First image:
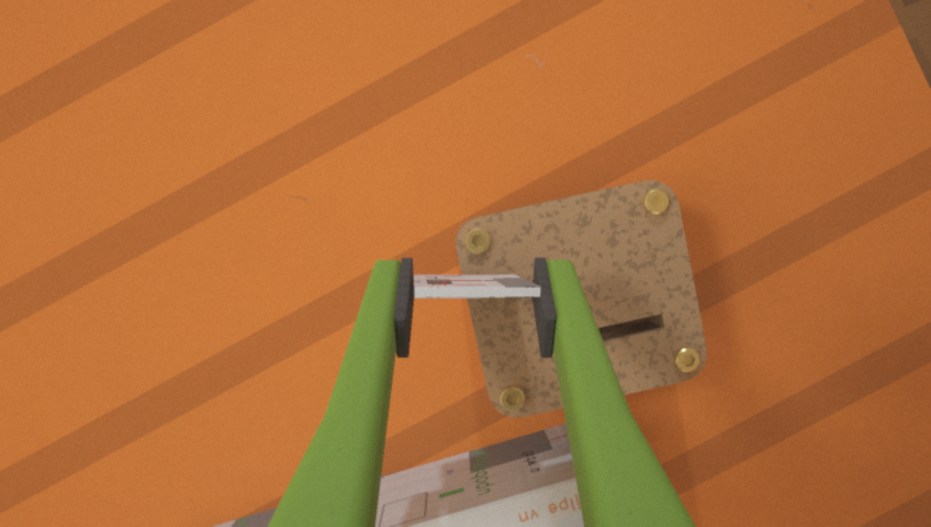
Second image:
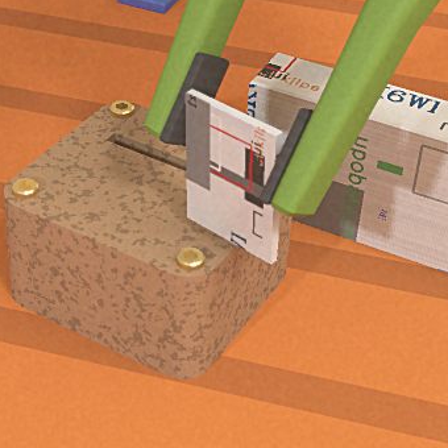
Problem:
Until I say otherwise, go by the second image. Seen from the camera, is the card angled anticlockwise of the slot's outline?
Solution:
No
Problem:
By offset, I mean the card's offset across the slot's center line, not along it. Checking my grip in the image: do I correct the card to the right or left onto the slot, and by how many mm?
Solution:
Left, 18.2 mm
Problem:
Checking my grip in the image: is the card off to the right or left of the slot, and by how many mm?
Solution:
Right, 18.2 mm
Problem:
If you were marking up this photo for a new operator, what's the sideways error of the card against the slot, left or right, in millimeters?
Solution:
Right, 18.2 mm
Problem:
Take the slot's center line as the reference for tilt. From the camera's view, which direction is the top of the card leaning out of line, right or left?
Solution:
Left
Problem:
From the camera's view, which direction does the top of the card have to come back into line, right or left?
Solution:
Right
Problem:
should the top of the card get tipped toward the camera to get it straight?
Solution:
yes
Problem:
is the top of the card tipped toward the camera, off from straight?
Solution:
no
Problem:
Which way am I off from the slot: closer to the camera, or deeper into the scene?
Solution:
Closer to the camera.
